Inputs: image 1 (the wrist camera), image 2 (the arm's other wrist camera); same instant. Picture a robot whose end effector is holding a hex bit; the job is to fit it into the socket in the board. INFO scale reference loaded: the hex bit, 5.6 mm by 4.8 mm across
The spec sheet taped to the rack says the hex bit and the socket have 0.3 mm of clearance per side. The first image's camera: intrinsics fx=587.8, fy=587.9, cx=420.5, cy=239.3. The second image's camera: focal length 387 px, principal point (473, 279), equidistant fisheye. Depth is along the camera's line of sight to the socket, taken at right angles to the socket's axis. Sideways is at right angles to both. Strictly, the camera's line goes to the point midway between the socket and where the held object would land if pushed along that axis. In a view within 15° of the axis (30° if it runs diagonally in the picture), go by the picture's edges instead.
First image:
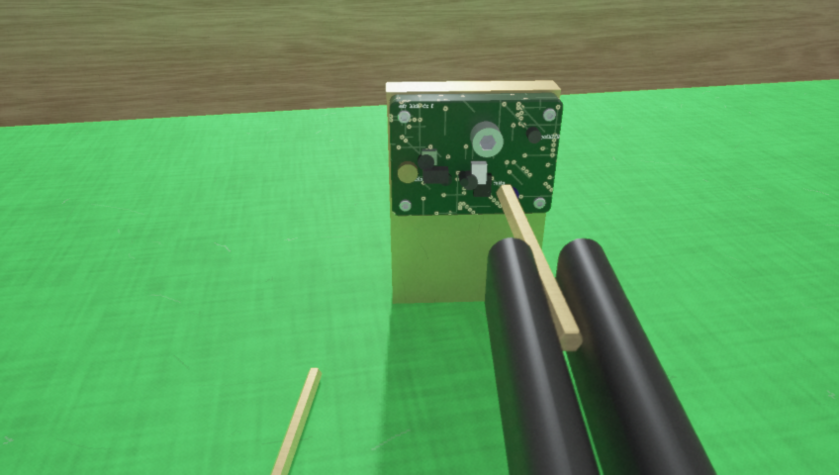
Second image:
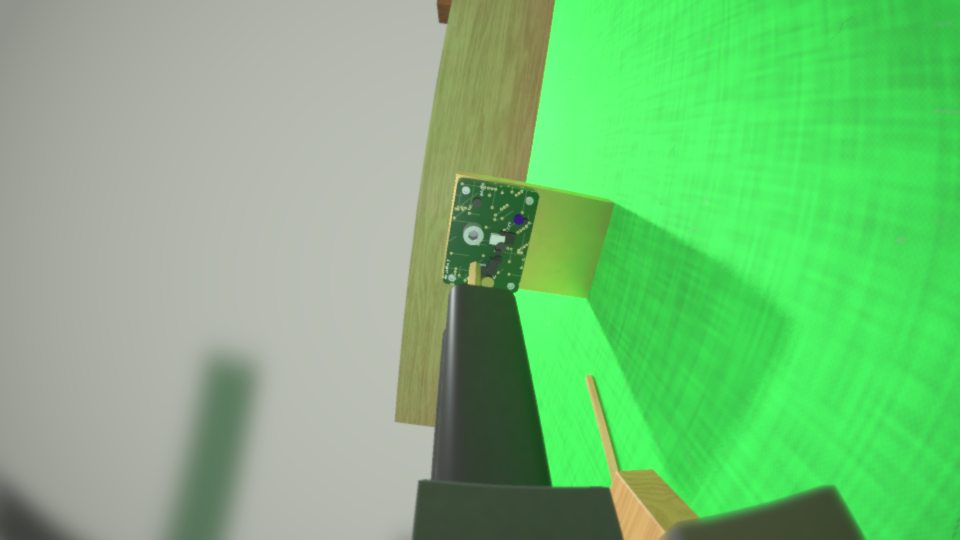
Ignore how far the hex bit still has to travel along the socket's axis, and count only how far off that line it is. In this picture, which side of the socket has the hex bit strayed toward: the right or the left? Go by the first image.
It has strayed toward the left.
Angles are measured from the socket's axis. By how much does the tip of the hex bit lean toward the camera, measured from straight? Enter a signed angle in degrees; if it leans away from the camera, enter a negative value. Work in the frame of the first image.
-2°
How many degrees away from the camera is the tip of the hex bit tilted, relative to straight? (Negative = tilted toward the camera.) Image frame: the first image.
2°
